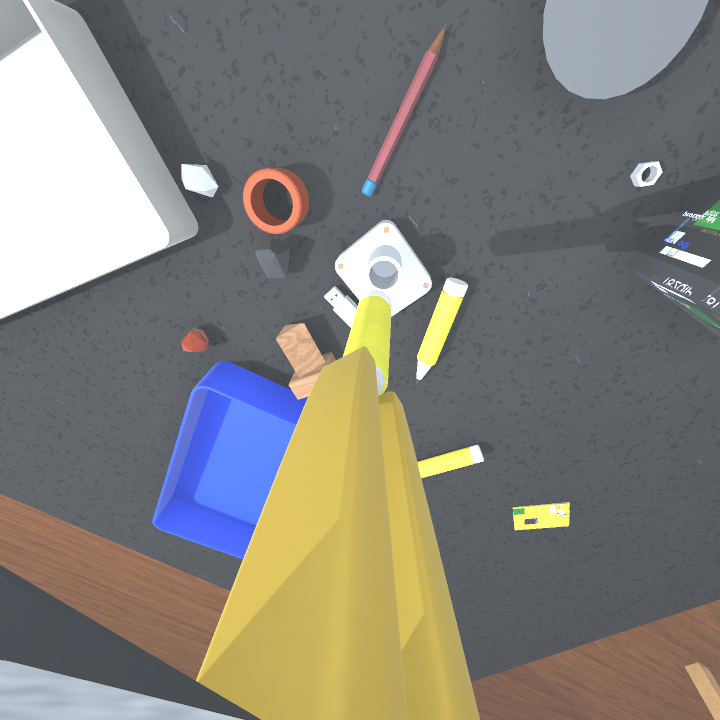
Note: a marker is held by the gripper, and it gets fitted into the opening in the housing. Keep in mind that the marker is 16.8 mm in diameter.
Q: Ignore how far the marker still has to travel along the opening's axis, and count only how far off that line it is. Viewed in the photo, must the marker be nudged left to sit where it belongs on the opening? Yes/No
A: No
